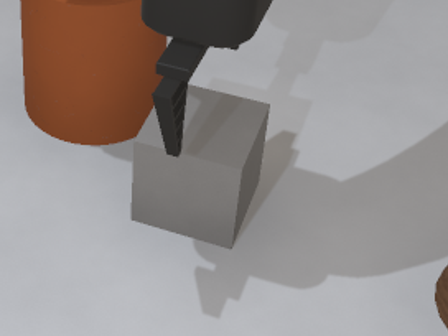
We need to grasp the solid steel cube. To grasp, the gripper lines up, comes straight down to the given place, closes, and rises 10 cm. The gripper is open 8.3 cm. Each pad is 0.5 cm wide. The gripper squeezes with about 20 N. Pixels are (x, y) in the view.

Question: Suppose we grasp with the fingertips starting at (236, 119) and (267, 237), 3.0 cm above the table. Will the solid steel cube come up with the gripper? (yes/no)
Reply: no
